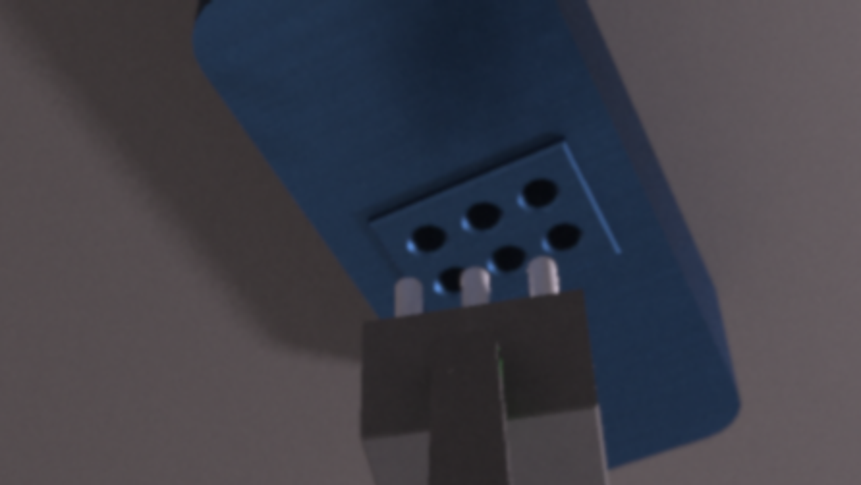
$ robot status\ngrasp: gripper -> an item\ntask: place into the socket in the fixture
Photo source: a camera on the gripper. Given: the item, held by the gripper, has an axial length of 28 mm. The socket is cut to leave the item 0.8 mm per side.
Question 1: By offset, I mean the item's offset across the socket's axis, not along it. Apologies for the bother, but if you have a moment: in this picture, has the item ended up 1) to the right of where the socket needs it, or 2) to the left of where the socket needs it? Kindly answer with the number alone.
2
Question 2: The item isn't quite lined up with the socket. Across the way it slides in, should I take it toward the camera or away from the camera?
away
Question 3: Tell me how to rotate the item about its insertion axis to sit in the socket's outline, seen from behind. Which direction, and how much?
Counterclockwise, 16.1 degrees
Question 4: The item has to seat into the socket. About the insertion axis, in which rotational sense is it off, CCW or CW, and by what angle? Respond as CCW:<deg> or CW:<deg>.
CW:16.1
